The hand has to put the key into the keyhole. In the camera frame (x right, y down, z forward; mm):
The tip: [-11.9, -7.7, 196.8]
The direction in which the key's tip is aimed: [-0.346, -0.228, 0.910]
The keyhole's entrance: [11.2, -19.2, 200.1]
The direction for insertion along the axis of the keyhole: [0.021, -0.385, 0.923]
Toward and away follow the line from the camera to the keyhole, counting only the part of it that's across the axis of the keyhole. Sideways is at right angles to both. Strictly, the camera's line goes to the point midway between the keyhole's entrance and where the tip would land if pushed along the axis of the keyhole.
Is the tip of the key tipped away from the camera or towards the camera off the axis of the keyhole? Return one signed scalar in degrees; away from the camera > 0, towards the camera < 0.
10

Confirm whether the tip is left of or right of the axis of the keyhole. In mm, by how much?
22 mm left

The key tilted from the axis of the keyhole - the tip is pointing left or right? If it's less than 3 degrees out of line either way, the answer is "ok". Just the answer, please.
left

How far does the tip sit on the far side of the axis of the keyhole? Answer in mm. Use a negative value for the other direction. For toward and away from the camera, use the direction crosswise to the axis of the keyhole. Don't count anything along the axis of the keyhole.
11
